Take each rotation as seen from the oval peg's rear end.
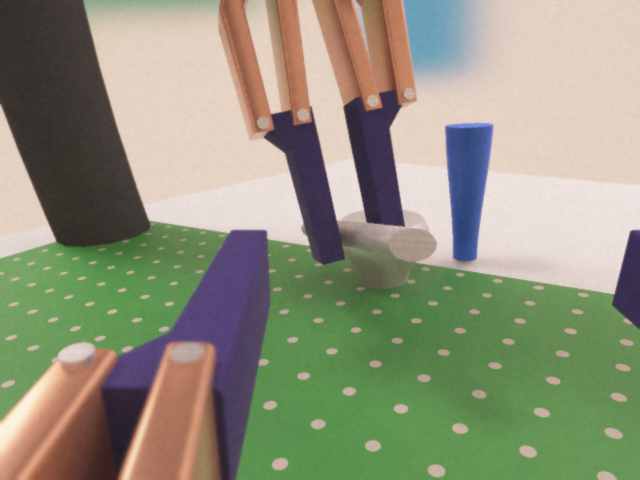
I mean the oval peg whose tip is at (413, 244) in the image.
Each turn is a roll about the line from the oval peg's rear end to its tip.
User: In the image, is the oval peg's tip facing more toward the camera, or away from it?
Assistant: toward
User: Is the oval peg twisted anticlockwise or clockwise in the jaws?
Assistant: anticlockwise
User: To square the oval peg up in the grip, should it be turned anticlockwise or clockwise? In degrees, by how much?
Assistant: clockwise, 16°
